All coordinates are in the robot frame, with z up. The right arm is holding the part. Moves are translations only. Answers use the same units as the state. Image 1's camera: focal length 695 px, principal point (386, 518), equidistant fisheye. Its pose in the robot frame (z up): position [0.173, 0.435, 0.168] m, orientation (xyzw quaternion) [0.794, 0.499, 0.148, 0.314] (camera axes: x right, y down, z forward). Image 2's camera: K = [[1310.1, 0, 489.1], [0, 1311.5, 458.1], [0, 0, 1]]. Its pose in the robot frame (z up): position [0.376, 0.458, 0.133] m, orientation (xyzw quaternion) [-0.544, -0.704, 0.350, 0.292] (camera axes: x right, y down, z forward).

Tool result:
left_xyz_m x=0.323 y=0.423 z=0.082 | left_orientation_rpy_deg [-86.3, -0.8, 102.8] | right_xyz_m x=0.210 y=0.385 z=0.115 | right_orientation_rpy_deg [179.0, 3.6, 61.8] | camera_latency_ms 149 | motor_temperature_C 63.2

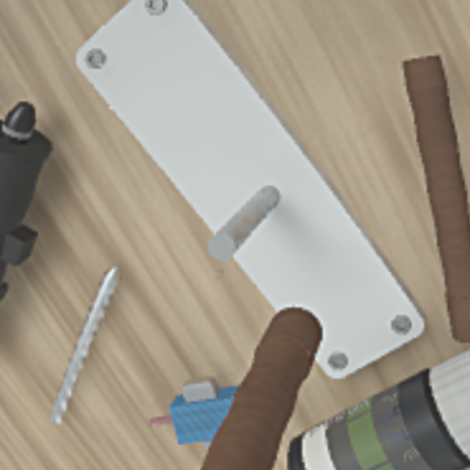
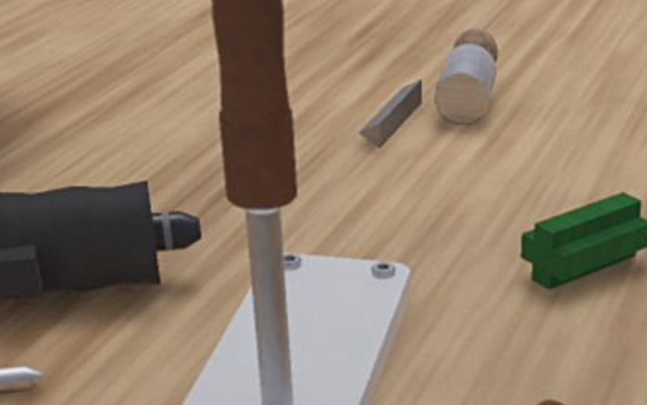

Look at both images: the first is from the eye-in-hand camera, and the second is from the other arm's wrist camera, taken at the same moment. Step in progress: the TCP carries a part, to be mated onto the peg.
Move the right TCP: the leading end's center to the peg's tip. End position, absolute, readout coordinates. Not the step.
x=0.190 y=0.376 z=0.104
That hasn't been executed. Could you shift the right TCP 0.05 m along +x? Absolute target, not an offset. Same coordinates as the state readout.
x=0.260 y=0.385 z=0.115
